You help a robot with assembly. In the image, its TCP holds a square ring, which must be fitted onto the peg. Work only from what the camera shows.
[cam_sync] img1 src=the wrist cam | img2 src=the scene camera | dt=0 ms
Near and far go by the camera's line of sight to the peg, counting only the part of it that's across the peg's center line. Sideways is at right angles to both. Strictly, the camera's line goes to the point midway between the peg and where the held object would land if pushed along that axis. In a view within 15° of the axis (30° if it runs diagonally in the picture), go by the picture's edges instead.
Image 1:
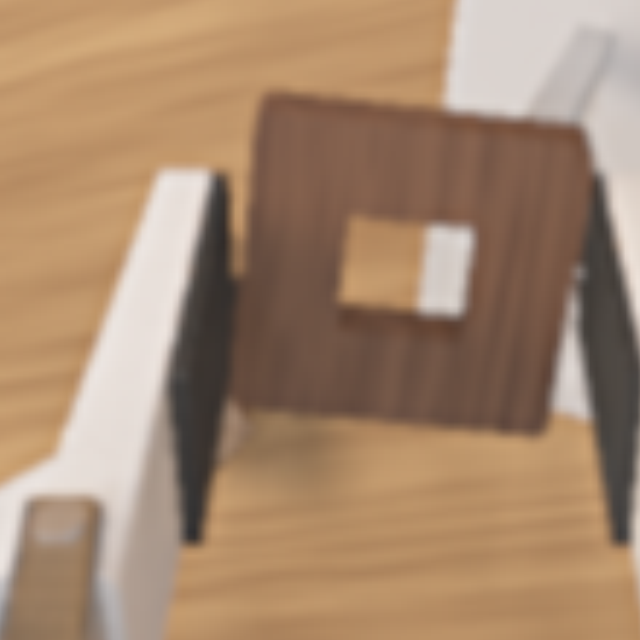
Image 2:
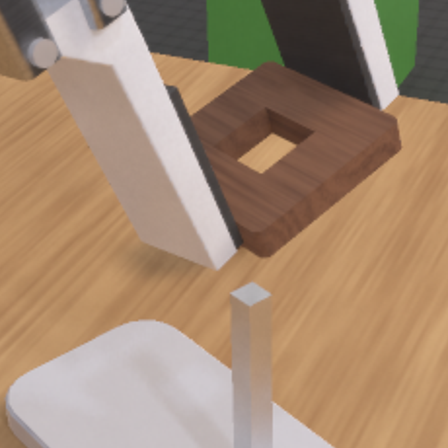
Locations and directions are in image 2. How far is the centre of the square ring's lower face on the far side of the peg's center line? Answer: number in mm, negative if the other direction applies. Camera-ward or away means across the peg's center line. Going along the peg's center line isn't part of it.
9.7
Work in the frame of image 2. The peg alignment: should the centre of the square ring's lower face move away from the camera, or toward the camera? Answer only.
toward
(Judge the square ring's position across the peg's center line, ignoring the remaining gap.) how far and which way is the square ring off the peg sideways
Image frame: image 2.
4.5 mm right
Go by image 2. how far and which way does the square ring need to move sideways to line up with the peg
4.5 mm left
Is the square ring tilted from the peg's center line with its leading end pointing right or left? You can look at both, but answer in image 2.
right
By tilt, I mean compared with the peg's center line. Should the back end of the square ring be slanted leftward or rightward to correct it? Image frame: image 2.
It should be slanted rightward.
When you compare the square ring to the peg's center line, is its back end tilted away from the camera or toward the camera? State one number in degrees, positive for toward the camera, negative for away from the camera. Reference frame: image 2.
11
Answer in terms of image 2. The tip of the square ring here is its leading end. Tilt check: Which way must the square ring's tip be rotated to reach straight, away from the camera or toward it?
The tip must be rotated 11° toward the camera.
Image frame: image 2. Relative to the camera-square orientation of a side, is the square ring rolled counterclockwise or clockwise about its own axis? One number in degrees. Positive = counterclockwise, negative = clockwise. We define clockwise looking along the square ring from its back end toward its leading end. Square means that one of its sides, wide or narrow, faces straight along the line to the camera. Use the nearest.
33
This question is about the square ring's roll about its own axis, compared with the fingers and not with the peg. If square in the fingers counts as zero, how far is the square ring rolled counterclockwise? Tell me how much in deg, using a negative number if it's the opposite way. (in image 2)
-7
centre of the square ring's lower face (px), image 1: (407, 253)
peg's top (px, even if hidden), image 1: (528, 163)
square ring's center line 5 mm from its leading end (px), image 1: (407, 272)
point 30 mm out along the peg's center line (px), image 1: (479, 252)
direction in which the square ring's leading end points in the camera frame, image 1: [0.00, -0.34, 0.94]
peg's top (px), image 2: (250, 293)
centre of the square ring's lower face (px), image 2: (270, 165)
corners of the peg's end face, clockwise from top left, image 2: (230, 293), (252, 281), (272, 294), (249, 306)
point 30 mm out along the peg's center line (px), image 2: (249, 173)
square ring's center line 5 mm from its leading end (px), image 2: (265, 147)
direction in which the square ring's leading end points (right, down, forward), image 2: [0.25, 0.74, 0.63]
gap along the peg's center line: 26.2 mm
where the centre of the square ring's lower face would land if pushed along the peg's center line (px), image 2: (271, 268)
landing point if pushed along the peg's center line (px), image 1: (458, 176)
